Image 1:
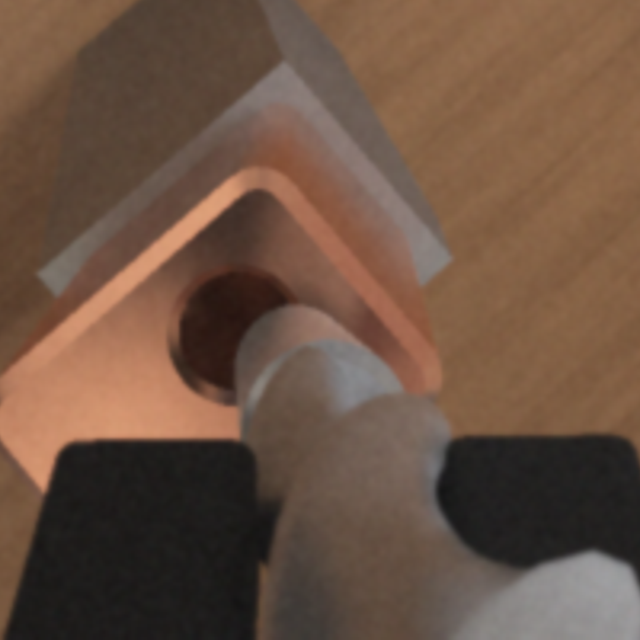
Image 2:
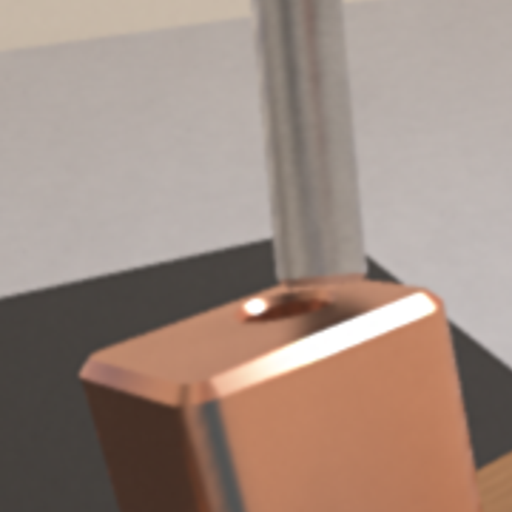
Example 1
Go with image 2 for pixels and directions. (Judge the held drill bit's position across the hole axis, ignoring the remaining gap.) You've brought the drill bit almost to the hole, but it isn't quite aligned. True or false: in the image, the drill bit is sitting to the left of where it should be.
False
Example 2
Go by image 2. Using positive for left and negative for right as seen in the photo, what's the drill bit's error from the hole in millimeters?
-5.5 mm
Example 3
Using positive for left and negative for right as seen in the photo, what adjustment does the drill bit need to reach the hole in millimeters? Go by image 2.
+5.5 mm
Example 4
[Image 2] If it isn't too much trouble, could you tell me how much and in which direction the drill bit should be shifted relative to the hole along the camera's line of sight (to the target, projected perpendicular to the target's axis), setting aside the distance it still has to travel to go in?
3.2 mm away from the camera
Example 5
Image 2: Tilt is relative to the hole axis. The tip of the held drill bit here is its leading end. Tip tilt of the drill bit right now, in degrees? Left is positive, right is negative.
+7°
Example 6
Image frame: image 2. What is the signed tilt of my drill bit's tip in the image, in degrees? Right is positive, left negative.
-7°
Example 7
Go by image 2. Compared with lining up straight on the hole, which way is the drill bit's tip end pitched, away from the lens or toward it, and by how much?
Toward the lens, 13°
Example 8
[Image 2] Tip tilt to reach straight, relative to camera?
13° away from the camera.
